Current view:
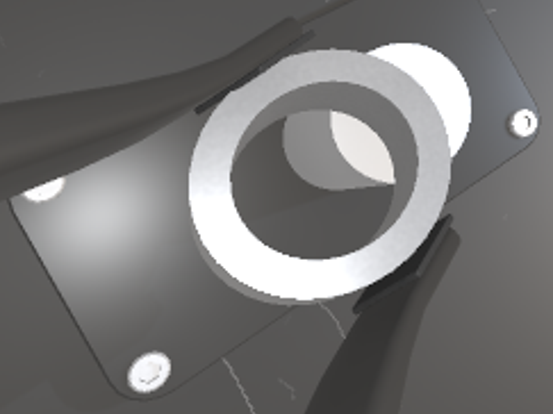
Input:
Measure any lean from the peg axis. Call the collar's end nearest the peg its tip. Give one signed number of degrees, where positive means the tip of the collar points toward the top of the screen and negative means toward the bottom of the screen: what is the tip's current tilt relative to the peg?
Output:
-7

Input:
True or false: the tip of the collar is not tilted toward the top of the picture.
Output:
True

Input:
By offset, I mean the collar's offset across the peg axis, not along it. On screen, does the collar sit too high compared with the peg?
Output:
No

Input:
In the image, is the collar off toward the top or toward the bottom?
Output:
Bottom

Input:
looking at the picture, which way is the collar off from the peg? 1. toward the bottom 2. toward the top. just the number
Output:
1

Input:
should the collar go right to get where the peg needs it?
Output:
yes

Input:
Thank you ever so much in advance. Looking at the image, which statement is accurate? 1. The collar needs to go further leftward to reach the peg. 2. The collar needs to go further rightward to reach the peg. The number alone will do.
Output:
2

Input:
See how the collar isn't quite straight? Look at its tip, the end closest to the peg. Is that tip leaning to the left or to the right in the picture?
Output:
Right

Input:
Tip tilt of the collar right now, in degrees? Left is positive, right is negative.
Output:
-5°
